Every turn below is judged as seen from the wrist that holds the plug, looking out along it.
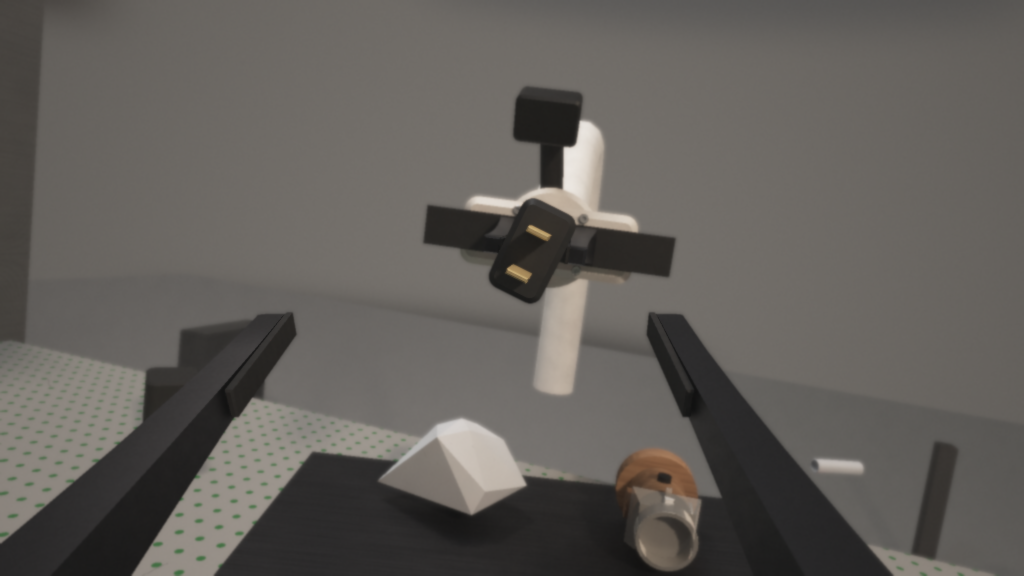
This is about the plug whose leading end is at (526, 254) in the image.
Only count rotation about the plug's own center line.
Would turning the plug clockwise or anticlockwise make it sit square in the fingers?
clockwise
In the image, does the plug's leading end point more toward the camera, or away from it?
toward
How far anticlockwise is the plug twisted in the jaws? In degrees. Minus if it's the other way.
18.6
